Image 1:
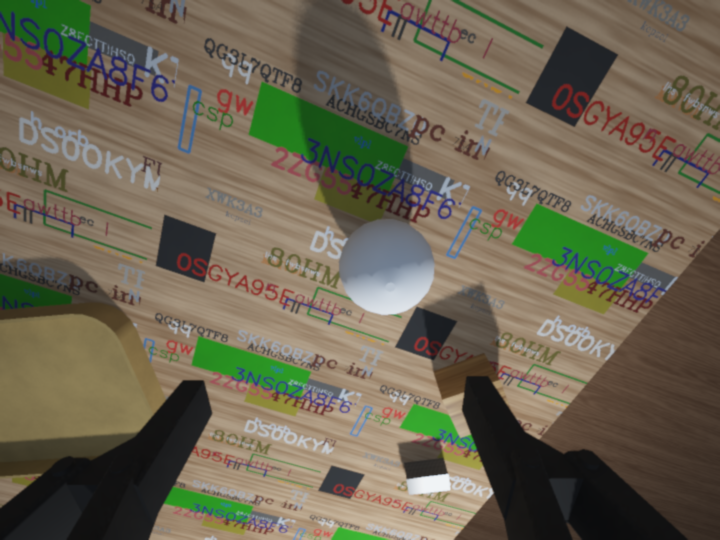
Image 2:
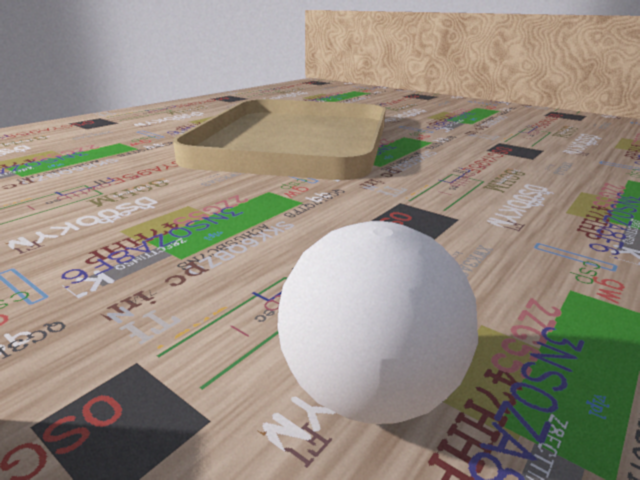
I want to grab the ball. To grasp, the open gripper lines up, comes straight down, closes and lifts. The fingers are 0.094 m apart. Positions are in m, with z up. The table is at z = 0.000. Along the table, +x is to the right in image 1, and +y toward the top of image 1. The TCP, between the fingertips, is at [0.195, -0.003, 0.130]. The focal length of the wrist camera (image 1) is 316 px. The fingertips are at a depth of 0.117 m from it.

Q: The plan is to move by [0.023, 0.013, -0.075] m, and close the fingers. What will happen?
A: It slips out of the fingers as they lift.

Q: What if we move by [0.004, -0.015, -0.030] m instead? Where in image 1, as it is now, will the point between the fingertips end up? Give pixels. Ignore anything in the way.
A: [349, 372]

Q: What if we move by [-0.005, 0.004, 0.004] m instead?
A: [319, 395]
